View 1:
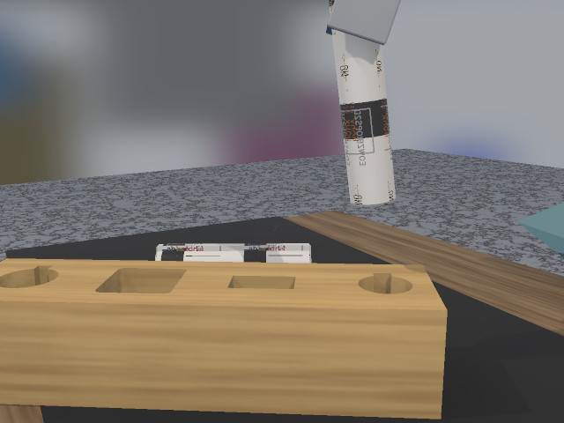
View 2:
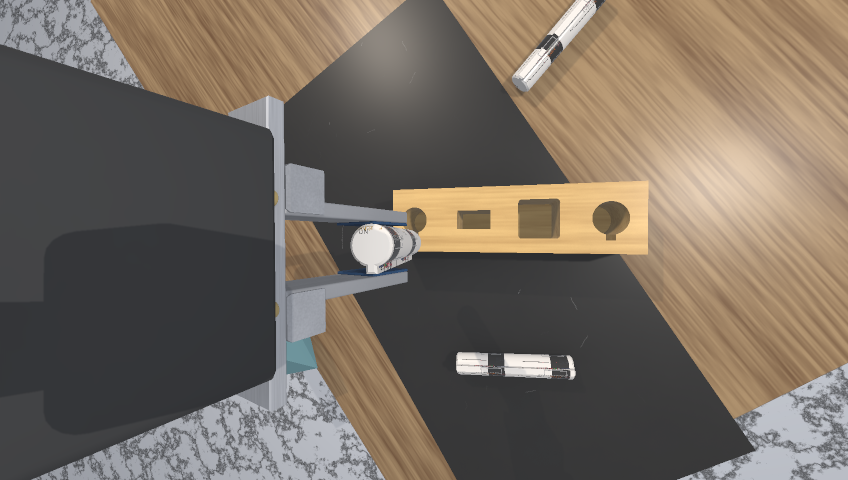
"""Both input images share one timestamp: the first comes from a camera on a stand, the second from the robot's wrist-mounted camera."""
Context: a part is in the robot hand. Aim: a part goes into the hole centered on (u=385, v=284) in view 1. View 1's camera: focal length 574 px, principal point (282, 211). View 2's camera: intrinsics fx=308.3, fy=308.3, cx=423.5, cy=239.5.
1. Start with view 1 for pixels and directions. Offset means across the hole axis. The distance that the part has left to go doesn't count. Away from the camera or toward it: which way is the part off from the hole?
away

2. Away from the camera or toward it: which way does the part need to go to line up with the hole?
toward

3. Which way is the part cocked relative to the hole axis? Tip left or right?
Right
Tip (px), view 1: (373, 202)
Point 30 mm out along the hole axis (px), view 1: (387, 211)
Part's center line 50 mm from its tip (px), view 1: (361, 81)
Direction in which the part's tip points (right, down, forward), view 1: [0.13, 0.97, 0.21]
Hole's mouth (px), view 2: (414, 220)
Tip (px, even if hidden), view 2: (408, 242)
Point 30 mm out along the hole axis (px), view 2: (403, 218)
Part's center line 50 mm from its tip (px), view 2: (394, 243)
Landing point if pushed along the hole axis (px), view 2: (418, 242)
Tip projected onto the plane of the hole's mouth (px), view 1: (371, 269)

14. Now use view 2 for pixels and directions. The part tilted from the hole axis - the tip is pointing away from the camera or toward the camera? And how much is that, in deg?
Away, 7°

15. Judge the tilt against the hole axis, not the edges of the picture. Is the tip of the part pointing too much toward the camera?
No

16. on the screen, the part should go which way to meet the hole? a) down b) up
b

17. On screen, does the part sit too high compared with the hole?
No
